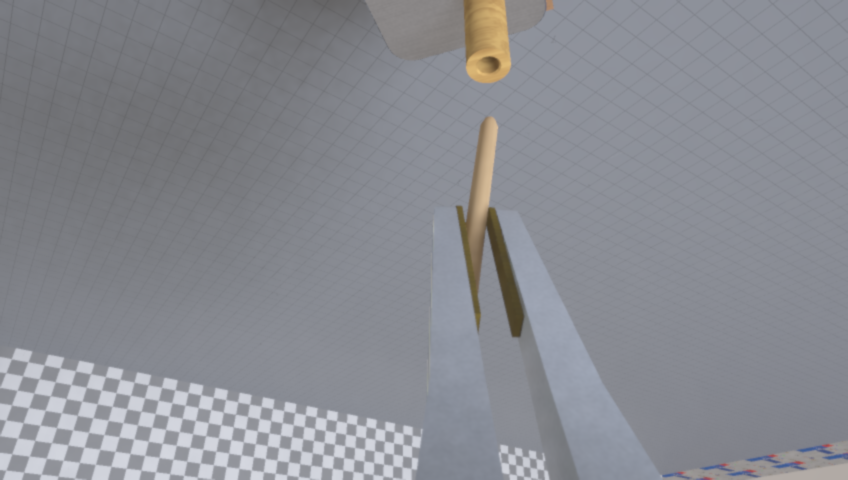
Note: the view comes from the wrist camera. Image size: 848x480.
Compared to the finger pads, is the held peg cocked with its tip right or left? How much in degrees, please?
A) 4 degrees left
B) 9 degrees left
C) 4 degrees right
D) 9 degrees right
D
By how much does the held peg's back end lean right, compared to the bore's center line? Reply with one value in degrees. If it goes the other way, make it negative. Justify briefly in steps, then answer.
Tip at [489, 120]
30 mm back along its center line: [479, 197]
If it were straight, that would be at [495, 209]
The difference has a component of 14.9 px left
At about 4.07 px/mm, that's 14.9 / 4.07 = 3.7 mm
Its back end leans asin(3.7 / 30) = 7° that way, so its tip points right
So: -7
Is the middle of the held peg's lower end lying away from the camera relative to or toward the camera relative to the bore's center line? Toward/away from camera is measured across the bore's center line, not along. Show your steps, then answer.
Tip at [489, 120], bore at [488, 66]
Gap along the axis ≈ 0.5 mm
Pushed straight in, it lands at [489, 119]
Its miss has a component of 53.0 px away from the camera
Scale that way ≈ 2.78 px/mm
Offset = 53.0 / 2.78 = 19.1 mm
So: away
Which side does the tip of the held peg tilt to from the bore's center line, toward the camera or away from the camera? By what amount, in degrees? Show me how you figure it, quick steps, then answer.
If it were straight, the held peg would be seen about 47° from end-on
It's seen about 38° from end-on
Its back end leans 47 - 38 = 9° toward the camera, so its tip points away from the camera
So: 9 degrees away
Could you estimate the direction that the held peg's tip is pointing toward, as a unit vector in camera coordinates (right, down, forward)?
[0.16, -0.75, 0.64]
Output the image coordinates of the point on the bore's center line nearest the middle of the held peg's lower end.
[488, 67]
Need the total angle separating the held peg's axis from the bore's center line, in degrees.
12
